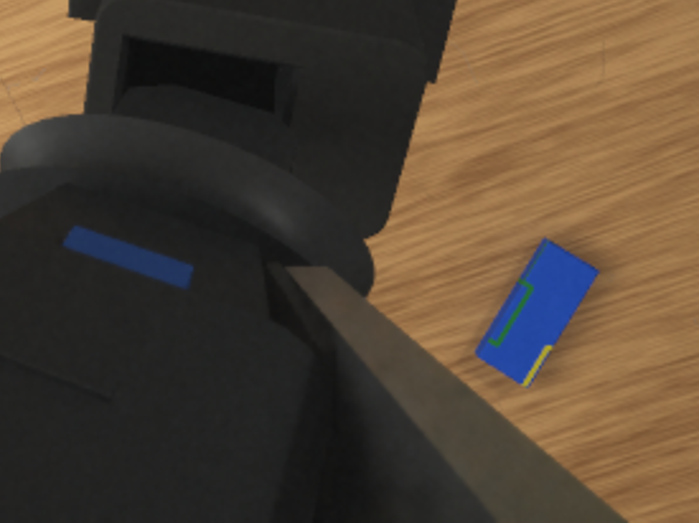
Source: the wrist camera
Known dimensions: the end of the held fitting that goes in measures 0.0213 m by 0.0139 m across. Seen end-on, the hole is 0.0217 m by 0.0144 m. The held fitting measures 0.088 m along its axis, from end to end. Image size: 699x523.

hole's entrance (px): (202, 101)
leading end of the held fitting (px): (218, 126)
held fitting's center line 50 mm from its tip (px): (92, 400)
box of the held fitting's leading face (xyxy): [166, 84, 273, 168]
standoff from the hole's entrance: 4.5 mm
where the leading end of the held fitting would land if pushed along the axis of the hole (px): (220, 107)
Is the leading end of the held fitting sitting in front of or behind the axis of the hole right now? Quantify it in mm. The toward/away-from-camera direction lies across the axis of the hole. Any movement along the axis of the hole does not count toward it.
behind, 0.4 mm
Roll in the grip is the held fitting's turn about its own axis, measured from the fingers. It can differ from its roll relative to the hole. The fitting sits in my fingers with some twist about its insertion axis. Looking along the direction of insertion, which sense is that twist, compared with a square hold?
Clockwise
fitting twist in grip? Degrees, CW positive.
+7°
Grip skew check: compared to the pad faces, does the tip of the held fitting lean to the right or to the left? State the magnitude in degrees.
right, 21°
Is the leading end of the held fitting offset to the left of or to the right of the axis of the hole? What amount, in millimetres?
right, 2.4 mm
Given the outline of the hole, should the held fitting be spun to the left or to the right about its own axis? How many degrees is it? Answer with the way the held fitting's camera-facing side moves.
0°
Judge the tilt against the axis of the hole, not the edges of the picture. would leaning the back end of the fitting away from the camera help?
yes
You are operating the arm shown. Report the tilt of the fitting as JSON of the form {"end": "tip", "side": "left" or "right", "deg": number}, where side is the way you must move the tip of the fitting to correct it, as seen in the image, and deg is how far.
{"end": "tip", "side": "left", "deg": 10}
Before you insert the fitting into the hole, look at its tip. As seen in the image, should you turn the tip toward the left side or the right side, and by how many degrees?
The left side, 10 degrees
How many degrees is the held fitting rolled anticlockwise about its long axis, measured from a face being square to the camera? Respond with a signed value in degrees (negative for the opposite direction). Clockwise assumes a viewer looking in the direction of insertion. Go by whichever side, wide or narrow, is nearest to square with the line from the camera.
11
